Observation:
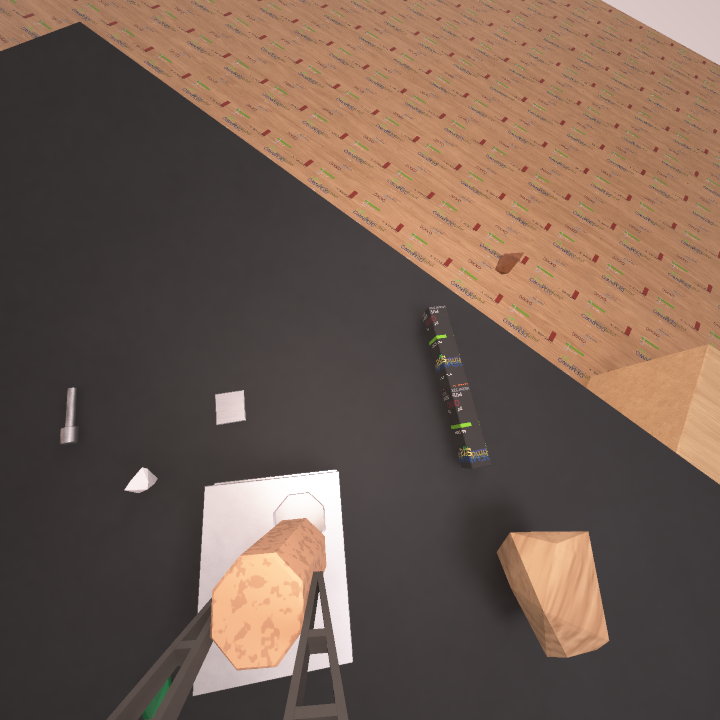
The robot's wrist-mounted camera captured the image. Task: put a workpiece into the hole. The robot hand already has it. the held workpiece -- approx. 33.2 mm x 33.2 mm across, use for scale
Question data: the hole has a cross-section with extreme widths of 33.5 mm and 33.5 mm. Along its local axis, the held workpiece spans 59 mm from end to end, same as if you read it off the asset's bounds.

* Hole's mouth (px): (299, 521)
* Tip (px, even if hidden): (295, 552)
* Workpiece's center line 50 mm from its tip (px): (264, 598)
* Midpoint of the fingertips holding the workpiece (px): (275, 580)
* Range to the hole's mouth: 23.4 cm

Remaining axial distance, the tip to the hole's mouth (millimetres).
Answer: Unclear when looking along the axis: about 29 to 53 mm. A side view would settle it.
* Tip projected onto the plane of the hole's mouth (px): (299, 532)
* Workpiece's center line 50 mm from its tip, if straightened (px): (287, 596)

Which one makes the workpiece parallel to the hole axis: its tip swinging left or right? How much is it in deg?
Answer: Left, 10°

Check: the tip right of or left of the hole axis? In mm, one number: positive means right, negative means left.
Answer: 0.5

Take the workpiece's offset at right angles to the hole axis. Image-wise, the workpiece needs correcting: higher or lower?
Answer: Higher
